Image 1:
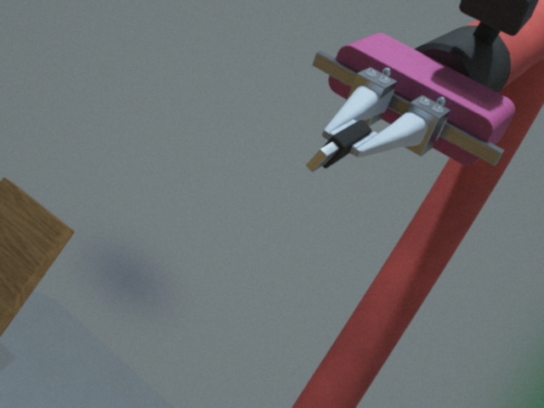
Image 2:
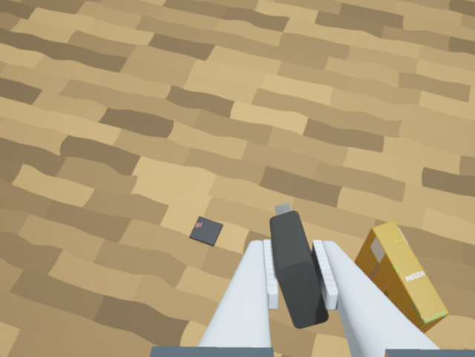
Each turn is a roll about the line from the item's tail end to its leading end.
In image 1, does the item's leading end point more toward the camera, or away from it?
toward

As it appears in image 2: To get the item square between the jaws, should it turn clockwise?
yes

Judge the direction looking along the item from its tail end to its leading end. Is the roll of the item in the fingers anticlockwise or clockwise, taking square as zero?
anticlockwise
